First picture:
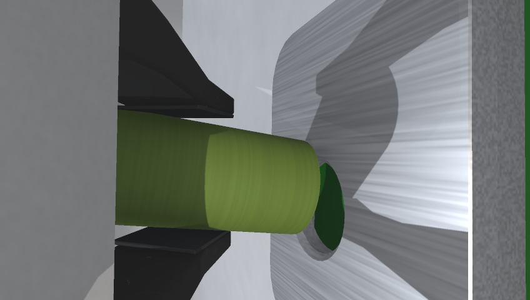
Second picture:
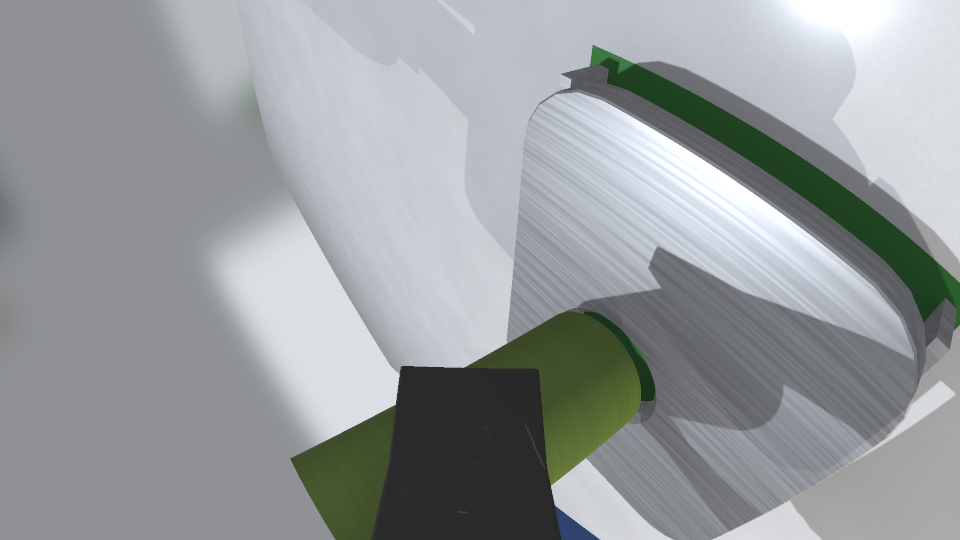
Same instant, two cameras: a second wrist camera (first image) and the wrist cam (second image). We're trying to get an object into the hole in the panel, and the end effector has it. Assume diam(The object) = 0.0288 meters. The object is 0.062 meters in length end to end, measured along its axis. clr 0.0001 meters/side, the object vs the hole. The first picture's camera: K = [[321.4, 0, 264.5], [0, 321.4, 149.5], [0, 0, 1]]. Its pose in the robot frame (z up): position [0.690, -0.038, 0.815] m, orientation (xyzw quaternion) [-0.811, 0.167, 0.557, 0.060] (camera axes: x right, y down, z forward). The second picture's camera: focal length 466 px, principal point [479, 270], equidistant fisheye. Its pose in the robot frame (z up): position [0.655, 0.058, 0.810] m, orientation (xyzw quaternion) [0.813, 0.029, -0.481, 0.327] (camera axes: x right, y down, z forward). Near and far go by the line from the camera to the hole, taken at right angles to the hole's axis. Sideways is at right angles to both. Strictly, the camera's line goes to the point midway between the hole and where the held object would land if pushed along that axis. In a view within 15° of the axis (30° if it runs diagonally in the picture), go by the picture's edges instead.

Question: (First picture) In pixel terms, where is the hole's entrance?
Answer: [313, 206]

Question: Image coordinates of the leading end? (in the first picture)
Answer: [294, 186]

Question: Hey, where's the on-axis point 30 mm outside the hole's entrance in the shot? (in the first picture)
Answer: [220, 211]

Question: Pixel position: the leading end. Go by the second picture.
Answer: [588, 370]

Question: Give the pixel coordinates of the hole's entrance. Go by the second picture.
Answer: [603, 368]

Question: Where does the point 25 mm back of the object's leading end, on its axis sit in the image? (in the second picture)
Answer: [502, 430]

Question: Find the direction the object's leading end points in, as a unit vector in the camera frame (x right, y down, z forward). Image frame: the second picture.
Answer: [0.79, -0.35, 0.50]

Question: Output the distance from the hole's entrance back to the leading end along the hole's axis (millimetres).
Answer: 7.0

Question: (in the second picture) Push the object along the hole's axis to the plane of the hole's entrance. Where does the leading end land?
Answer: [610, 354]

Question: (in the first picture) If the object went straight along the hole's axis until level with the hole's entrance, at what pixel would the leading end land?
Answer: [314, 185]

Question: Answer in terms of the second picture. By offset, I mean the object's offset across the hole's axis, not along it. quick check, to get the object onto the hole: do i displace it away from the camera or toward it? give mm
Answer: away from the camera, 6.4 mm

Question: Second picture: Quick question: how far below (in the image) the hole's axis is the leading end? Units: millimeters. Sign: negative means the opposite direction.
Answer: -1.5

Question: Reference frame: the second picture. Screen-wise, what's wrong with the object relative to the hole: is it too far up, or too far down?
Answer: It's too far up on the screen.

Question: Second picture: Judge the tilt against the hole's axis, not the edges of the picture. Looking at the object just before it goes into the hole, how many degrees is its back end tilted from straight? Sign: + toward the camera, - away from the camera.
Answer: +7°

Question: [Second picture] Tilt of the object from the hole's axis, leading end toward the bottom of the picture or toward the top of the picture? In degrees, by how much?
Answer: 1 degree down
